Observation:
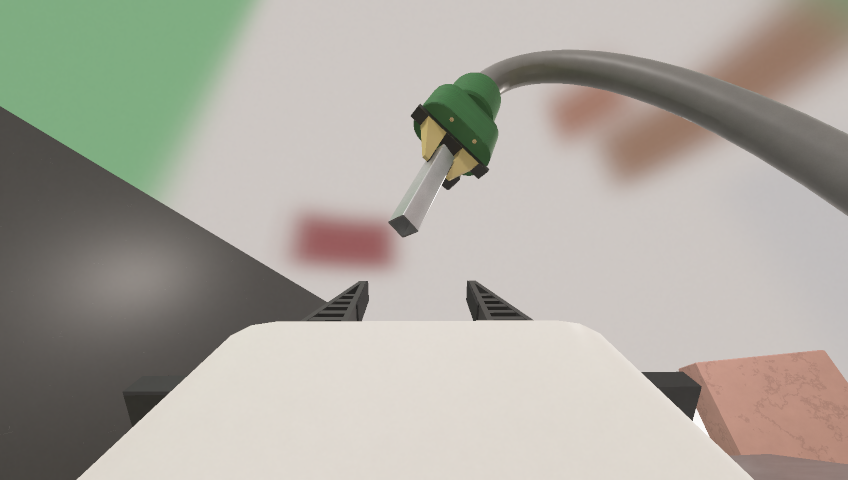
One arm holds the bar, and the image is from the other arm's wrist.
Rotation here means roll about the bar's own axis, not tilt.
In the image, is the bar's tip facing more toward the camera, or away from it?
Toward
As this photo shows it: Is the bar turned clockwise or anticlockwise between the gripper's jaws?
Clockwise
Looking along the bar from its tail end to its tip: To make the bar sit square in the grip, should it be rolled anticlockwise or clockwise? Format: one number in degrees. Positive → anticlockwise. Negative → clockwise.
-12
